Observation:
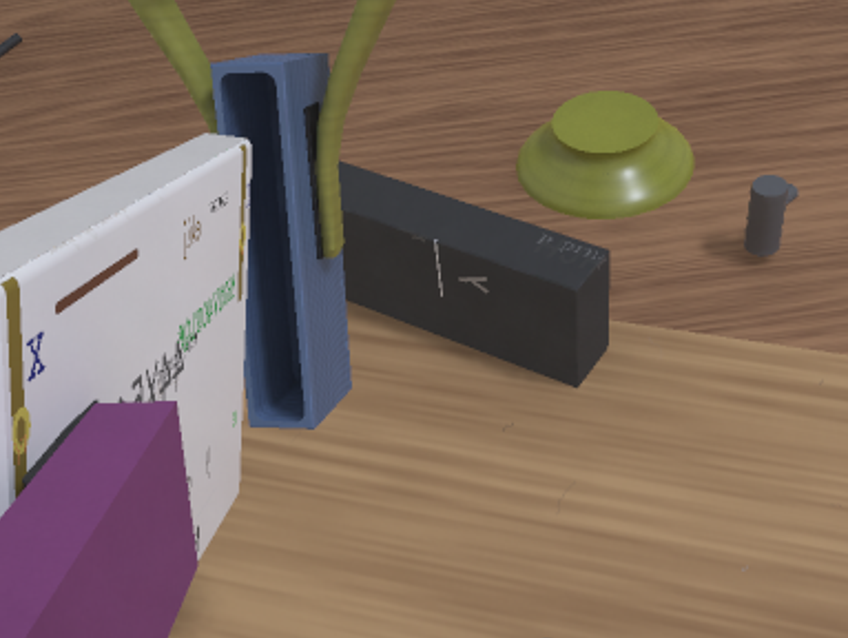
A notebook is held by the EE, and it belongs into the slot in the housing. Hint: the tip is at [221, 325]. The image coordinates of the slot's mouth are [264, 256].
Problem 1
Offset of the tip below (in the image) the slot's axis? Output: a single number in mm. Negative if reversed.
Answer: 7
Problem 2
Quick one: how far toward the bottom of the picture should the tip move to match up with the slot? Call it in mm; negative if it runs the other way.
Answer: -7
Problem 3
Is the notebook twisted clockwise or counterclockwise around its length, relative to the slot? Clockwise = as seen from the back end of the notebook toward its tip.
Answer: clockwise
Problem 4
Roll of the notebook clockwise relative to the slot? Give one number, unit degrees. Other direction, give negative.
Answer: 8.0
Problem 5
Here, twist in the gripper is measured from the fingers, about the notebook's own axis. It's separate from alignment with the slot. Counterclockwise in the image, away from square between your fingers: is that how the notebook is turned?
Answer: No
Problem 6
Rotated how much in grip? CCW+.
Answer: -8.0°
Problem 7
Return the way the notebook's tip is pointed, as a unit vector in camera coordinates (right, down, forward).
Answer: [0.06, -0.41, 0.91]
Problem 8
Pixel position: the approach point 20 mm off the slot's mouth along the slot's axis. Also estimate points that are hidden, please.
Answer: [228, 279]
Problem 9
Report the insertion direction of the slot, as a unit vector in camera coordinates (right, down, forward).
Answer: [0.19, -0.40, 0.89]
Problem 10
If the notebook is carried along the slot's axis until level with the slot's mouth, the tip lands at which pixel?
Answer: [266, 293]
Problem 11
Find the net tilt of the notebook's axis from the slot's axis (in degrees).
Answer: 7.8
